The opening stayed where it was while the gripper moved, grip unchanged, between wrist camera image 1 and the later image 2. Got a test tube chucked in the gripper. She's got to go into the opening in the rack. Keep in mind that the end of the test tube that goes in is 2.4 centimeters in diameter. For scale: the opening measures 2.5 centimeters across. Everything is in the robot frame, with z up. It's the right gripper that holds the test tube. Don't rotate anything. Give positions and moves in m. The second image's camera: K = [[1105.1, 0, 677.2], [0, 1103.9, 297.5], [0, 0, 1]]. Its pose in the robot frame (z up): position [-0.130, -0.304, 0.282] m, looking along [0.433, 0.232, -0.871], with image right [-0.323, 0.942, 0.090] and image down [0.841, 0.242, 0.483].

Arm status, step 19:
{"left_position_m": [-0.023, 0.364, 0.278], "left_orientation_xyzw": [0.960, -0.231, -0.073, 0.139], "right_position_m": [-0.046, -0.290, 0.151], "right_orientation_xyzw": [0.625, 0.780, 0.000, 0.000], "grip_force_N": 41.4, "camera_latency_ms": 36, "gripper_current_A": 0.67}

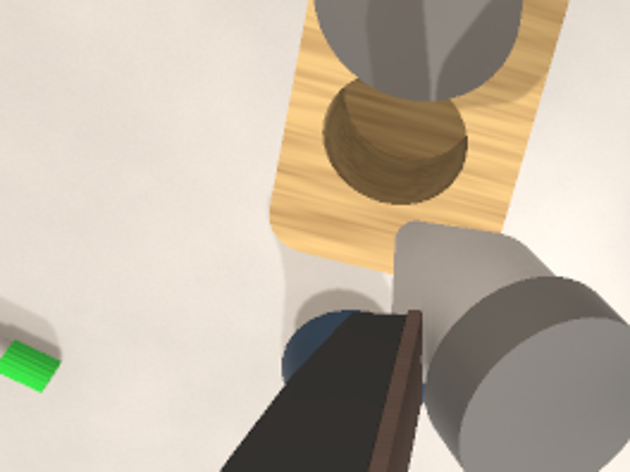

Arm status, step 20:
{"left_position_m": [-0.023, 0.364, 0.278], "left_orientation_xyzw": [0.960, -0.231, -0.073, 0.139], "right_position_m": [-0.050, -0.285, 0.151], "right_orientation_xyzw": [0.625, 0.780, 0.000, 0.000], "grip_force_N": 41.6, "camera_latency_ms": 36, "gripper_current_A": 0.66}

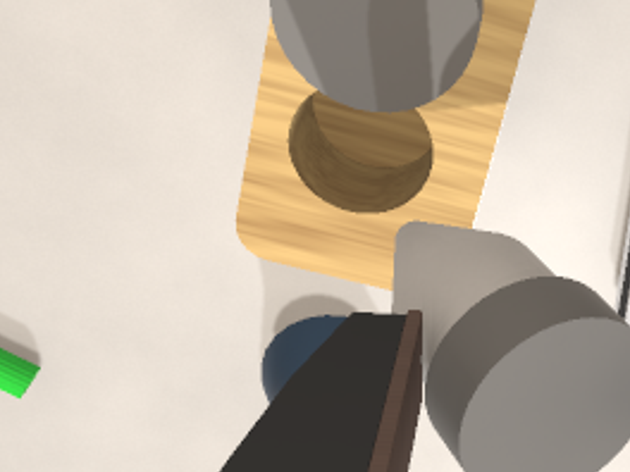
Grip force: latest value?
41.6 N

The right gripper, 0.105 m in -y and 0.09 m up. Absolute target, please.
[-0.050, -0.390, 0.241]
